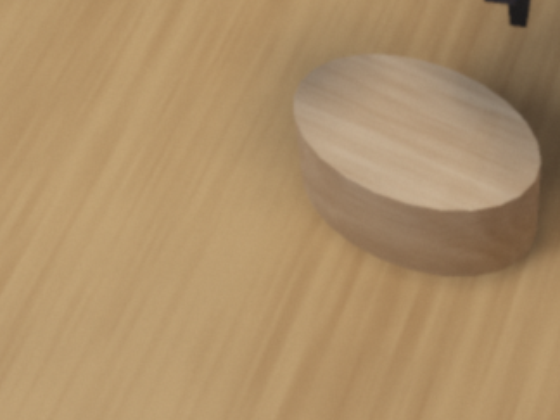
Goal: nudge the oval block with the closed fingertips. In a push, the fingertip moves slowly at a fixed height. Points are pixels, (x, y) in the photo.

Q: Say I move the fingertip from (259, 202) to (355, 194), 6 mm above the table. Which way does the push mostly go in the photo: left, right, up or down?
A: right

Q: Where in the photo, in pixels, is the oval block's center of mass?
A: (416, 164)

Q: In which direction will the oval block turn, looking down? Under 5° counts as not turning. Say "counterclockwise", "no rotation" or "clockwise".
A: no rotation
